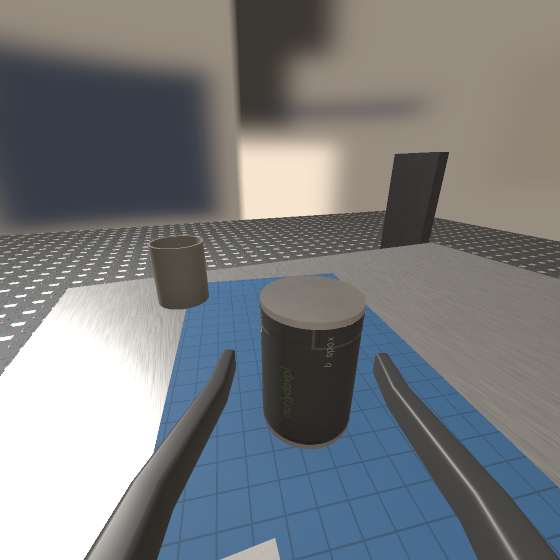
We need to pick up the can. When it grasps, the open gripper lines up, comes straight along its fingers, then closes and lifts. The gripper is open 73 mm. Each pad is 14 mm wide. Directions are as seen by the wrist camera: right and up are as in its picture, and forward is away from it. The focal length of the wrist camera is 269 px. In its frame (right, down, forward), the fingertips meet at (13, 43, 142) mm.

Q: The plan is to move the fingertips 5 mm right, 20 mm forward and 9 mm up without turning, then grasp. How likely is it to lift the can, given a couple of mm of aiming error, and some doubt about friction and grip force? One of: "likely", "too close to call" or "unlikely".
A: unlikely

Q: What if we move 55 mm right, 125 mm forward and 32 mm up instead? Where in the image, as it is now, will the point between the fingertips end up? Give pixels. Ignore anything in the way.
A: (348, 290)

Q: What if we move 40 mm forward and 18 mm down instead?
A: (299, 370)

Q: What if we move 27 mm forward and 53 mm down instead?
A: (300, 432)

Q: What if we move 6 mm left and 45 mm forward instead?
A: (290, 341)
